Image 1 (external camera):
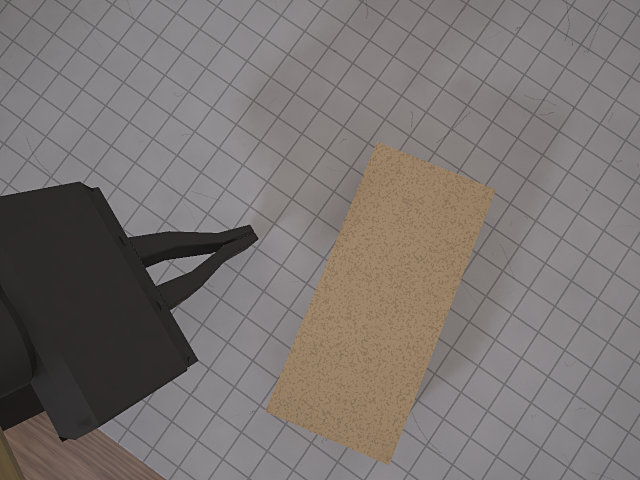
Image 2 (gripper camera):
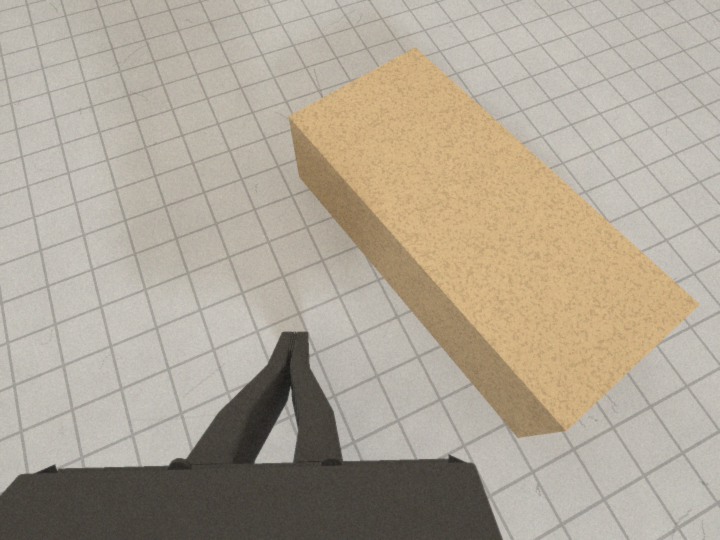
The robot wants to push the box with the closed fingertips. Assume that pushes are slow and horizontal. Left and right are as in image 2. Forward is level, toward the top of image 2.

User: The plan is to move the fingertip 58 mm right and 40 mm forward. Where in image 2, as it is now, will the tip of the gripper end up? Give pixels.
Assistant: [433, 259]

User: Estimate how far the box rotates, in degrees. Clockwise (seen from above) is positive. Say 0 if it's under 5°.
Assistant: 0

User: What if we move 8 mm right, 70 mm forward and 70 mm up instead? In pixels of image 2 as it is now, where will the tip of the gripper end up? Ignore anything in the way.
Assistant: [309, 83]

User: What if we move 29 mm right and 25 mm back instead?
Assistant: [367, 415]

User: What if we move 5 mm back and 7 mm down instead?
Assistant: [296, 365]
